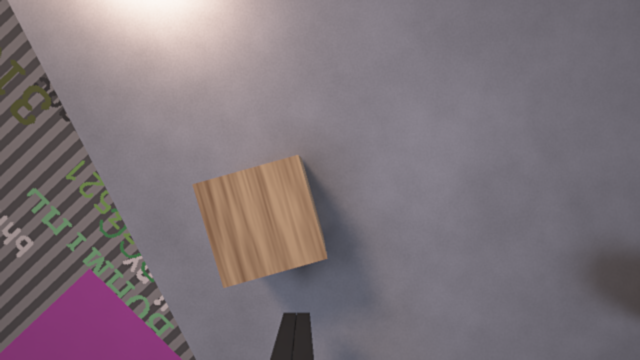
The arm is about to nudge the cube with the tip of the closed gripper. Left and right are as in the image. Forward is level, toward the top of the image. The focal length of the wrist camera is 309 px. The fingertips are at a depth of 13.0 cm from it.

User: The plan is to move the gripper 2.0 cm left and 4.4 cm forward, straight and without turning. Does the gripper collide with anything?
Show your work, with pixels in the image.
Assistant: Path of the gripper's tip: (296, 323) to (246, 219)
Height above the table: 3.2 cm to 3.2 cm
After 2.1 cm, a finger hits the cube at (257, 277).
Answer: Yes.
